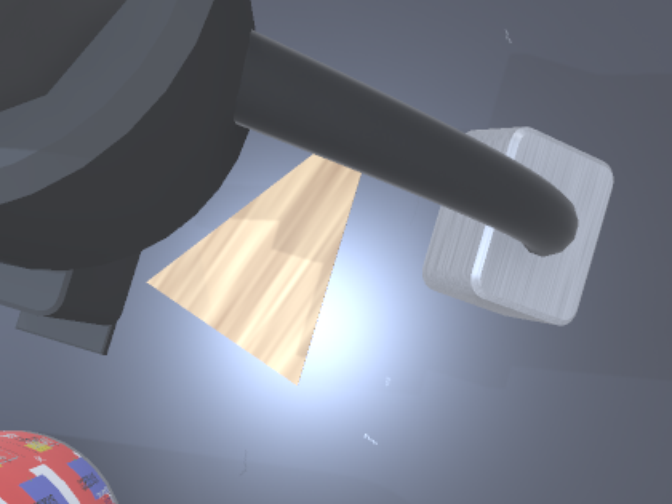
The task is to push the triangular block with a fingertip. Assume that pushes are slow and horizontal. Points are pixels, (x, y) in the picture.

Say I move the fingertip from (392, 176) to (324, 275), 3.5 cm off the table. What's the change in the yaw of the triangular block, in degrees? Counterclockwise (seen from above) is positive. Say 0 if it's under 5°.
0
